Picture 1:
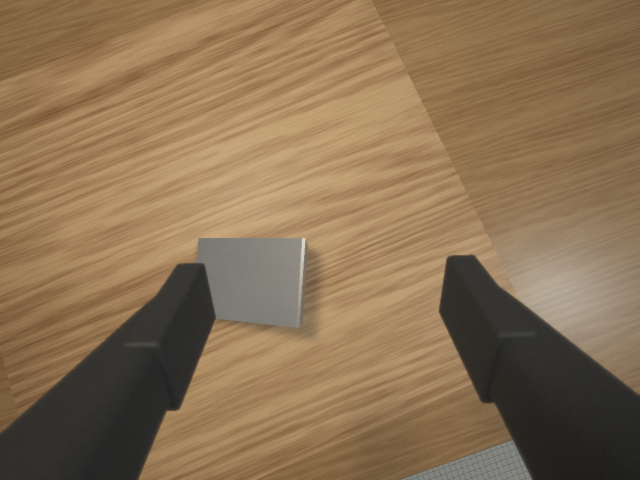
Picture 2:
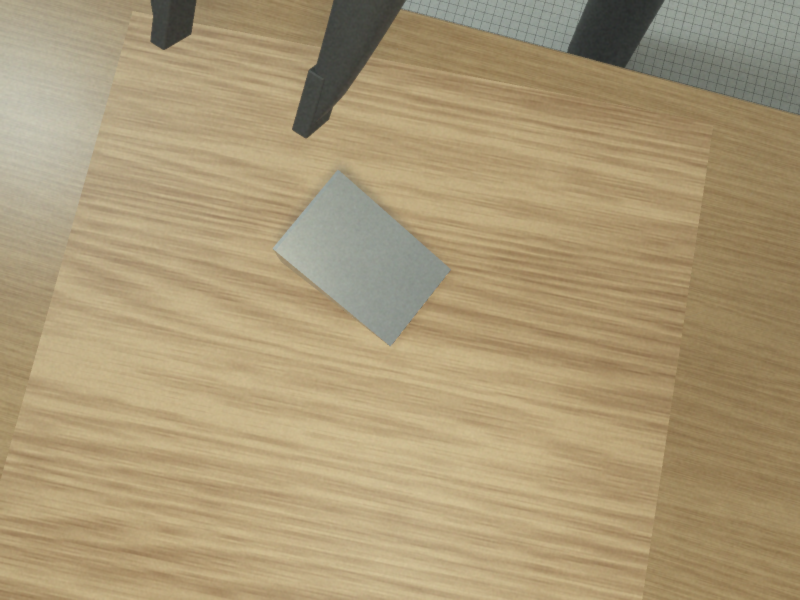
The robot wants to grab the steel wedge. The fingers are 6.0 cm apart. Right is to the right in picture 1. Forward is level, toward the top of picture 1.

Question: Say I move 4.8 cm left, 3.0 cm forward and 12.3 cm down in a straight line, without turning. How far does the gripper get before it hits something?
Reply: All the way
